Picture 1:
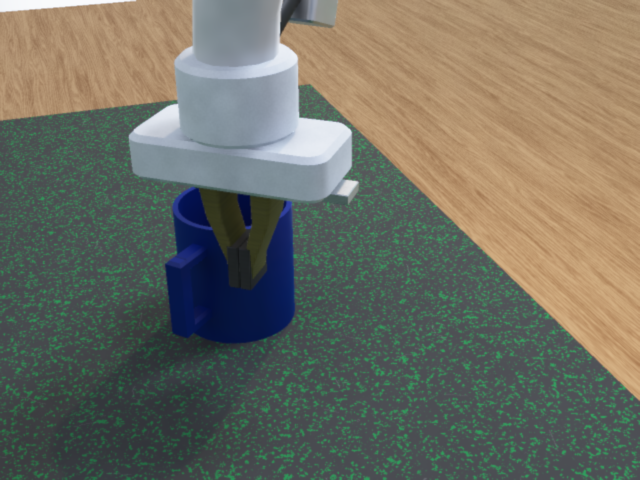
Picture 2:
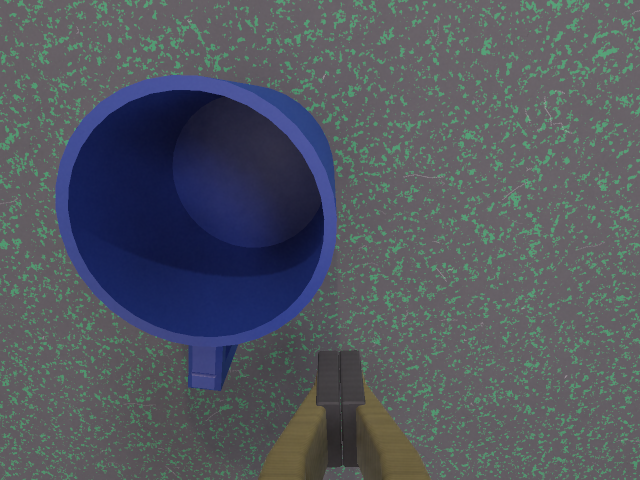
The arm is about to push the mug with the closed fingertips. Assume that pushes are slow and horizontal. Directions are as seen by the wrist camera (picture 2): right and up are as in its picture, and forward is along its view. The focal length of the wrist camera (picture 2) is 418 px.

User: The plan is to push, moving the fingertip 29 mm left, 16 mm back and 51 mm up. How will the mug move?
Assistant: It slides, and turns counterclockwise by about 15° (seen from above).

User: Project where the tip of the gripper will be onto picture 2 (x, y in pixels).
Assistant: [252, 238]

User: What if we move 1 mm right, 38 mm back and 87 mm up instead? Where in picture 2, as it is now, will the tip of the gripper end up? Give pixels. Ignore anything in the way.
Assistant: [349, 100]

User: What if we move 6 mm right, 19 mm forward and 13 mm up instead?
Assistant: [351, 332]

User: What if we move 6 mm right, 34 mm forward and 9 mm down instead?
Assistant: [348, 374]

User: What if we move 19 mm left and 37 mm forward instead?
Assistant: [294, 351]

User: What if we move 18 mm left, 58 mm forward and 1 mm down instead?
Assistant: [298, 342]

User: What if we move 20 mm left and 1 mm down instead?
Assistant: [285, 381]

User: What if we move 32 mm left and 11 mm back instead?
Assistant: [246, 389]

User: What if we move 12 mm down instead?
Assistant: [339, 411]
